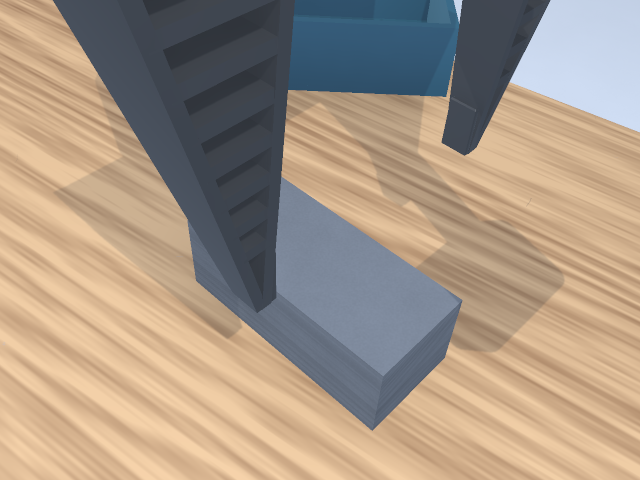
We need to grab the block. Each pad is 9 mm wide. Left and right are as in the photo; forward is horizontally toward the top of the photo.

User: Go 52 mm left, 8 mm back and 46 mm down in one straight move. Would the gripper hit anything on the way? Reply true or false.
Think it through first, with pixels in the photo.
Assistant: Path of the gripper's tip: [368, 211] to [196, 326]
Height above the table: 65 mm to 20 mm
After 52 mm, a finger hits the block at [316, 227].
Answer: true
